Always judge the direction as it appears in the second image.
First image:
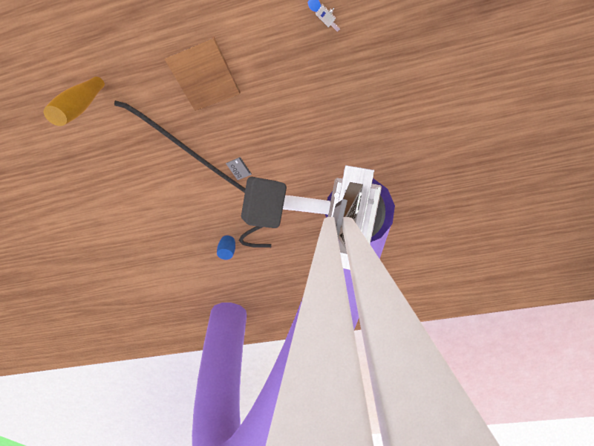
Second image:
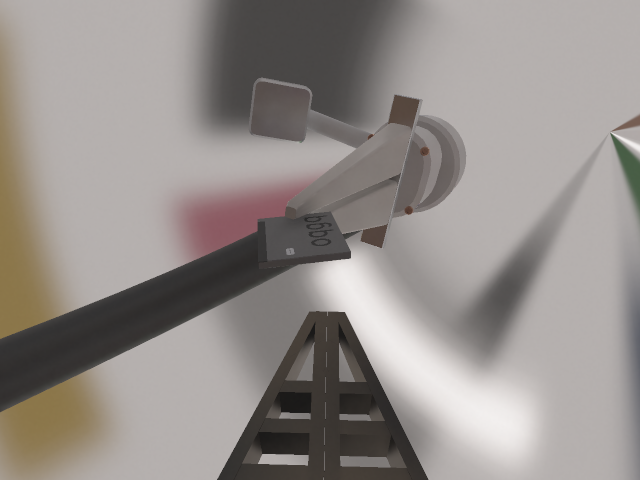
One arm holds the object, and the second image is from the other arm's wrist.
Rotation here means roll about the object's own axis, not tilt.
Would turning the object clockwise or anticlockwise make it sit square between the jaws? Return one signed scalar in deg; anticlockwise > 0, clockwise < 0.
-14

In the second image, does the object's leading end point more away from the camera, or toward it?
Toward
